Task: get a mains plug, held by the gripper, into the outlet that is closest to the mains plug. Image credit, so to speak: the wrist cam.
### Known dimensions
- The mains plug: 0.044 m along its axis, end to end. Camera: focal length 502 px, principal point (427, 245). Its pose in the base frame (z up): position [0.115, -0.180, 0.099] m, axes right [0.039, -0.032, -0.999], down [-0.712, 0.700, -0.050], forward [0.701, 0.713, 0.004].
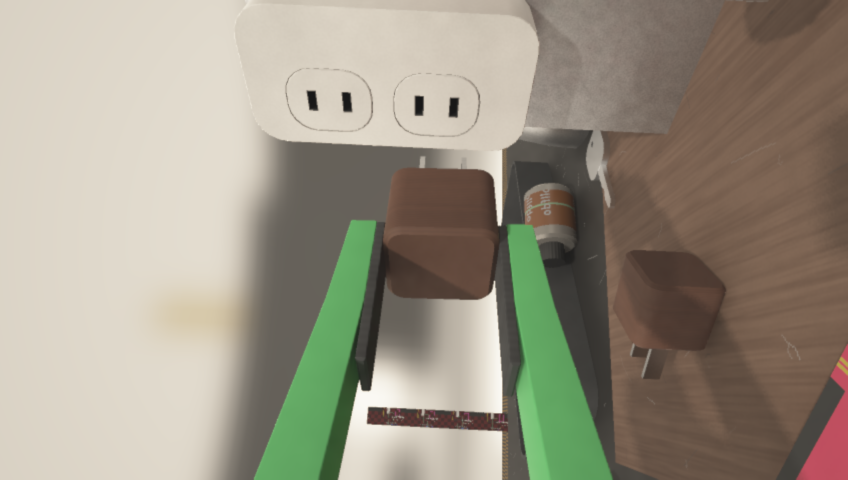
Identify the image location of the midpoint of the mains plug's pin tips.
(443, 164)

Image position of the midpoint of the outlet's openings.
(436, 106)

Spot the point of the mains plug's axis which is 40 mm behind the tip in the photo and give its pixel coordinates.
(440, 257)

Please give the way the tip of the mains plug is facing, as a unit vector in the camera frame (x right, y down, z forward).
[0.04, -0.71, 0.70]

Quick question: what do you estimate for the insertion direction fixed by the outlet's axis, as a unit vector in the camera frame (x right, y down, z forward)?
[0.04, -0.71, 0.70]

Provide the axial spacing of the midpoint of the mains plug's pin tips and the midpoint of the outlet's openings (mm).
36.7 mm

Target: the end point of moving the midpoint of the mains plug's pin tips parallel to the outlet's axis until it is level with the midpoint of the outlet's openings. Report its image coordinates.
(444, 104)

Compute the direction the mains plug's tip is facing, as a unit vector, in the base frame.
[1.00, 0.00, 0.00]

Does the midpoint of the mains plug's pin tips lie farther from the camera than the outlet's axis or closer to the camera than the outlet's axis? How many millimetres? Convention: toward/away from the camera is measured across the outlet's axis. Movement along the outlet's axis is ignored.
Closer, 1.2 mm

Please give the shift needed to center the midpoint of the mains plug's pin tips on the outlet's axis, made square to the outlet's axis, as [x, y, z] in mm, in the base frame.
[0.0, 1.2, 3.0]

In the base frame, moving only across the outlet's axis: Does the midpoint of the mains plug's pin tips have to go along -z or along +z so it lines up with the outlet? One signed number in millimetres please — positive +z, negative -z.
3.0

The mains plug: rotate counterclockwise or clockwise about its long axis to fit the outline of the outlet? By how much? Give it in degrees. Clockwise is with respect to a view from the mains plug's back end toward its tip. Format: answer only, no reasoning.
Clockwise, 2°

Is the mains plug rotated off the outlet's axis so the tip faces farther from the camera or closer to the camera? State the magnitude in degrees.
0°

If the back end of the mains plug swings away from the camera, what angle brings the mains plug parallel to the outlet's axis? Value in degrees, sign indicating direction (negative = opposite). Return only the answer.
0

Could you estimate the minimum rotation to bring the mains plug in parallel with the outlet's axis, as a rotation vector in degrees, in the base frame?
[0, 0, 0]
